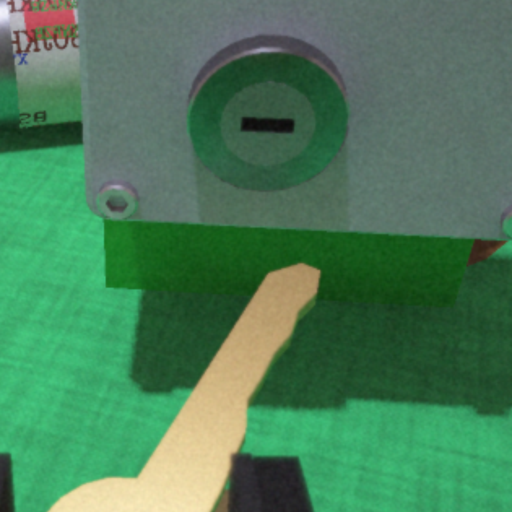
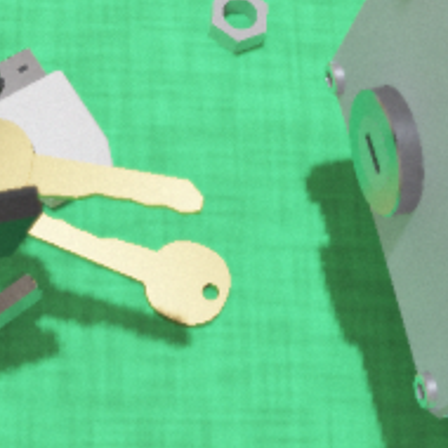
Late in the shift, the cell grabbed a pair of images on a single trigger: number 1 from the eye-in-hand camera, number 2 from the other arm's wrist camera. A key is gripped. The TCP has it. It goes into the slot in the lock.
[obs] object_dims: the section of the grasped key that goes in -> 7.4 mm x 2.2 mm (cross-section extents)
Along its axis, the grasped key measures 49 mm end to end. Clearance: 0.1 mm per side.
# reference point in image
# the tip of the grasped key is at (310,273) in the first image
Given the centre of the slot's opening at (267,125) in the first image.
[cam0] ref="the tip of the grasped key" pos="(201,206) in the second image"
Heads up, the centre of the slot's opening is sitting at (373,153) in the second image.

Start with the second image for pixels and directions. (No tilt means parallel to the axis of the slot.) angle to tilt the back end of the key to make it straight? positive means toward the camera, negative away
+21°
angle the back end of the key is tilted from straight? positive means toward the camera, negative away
-21°
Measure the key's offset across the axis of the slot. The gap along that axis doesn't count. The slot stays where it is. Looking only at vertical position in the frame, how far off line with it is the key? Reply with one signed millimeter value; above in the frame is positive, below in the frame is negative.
-3.6 mm
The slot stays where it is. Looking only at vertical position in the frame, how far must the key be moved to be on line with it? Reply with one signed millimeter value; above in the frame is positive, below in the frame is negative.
+3.6 mm
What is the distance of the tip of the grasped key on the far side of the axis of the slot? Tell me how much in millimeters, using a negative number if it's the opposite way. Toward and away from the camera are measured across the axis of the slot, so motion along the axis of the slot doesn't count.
-1.0
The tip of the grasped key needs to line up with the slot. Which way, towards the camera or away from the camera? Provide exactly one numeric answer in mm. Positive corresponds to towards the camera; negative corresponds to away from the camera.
-1.0
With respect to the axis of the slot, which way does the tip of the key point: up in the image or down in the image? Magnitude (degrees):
down, 21 deg
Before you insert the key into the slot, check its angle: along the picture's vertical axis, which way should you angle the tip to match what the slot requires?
Up
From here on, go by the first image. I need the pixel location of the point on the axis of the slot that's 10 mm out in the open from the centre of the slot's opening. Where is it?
(269,161)
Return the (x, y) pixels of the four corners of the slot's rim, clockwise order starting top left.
(241,116), (295,119), (293,133), (240,131)
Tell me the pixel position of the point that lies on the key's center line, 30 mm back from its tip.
(176,494)
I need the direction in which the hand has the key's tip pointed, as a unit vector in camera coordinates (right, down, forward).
[0.52, -0.68, 0.53]
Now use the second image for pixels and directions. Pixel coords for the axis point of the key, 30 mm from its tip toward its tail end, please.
(35,175)
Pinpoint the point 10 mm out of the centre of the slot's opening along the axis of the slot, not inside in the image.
(321,162)
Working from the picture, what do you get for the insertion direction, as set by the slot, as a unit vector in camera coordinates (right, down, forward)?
[0.98, -0.19, 0.08]
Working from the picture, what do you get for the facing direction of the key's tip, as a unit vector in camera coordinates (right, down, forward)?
[0.95, 0.20, -0.25]
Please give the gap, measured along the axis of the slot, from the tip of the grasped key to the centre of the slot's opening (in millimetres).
33.1 mm
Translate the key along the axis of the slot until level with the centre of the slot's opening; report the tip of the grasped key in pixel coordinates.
(378,172)
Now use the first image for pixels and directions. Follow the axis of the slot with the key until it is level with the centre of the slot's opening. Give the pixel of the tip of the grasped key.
(293,127)
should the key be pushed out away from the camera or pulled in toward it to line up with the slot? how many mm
pulled in toward the camera, 0.8 mm
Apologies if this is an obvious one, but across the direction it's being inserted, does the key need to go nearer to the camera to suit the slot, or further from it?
nearer
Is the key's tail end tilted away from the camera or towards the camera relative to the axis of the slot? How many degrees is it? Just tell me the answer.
away, 9 deg
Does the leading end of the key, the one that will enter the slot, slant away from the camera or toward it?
toward
